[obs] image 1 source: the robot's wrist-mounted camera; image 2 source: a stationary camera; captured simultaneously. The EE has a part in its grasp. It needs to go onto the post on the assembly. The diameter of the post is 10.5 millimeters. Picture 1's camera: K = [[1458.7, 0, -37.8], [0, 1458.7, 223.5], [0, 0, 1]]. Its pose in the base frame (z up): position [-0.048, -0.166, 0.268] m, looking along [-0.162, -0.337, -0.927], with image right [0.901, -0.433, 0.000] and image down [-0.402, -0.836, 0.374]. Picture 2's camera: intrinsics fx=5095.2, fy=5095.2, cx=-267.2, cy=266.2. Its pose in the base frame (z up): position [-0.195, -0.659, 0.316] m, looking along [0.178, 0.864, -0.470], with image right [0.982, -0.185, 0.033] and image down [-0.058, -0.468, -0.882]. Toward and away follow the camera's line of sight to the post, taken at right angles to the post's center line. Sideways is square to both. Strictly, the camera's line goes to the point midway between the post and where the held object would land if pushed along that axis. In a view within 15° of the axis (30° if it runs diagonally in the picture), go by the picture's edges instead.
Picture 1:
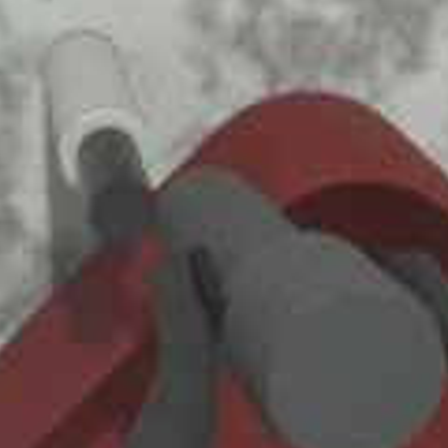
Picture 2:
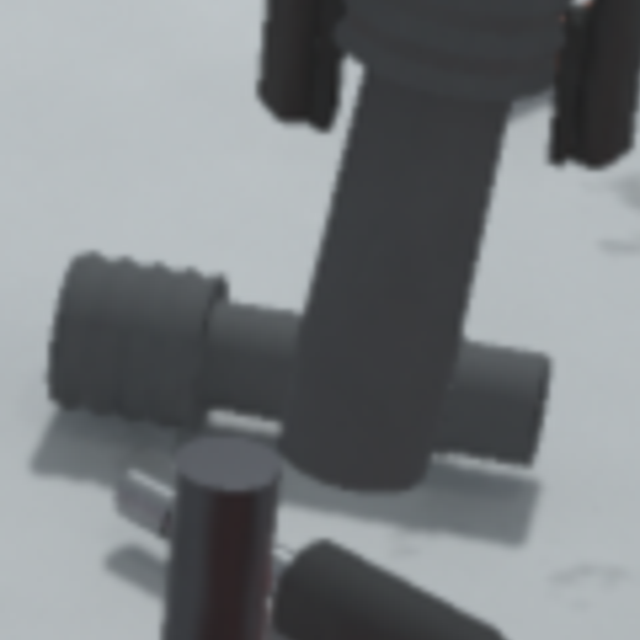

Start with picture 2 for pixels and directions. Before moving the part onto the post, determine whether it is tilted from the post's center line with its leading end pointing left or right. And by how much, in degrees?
6 degrees left

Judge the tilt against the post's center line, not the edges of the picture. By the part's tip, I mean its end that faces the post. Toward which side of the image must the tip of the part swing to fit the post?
Right

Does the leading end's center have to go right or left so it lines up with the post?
Left

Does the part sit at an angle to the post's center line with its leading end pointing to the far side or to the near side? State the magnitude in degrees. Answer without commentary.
4 degrees to the near side

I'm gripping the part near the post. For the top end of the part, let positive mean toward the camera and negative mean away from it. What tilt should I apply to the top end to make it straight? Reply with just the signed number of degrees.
4
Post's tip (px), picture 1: [122, 212]
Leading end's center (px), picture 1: [204, 214]
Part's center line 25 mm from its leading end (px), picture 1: [254, 269]
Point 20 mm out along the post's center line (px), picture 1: [138, 267]
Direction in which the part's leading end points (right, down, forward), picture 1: [-0.10, -0.29, 0.95]
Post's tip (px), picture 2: [228, 462]
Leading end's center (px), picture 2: [351, 459]
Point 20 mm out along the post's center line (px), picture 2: [245, 282]
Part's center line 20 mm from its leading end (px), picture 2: [394, 274]
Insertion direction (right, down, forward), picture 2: [-0.03, 0.88, 0.47]
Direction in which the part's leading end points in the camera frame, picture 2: [-0.15, 0.90, 0.41]
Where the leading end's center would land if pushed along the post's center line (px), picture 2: [349, 479]
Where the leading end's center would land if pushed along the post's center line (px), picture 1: [202, 209]

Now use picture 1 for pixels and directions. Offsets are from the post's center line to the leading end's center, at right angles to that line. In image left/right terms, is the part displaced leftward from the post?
No

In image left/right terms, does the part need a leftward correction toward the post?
Yes
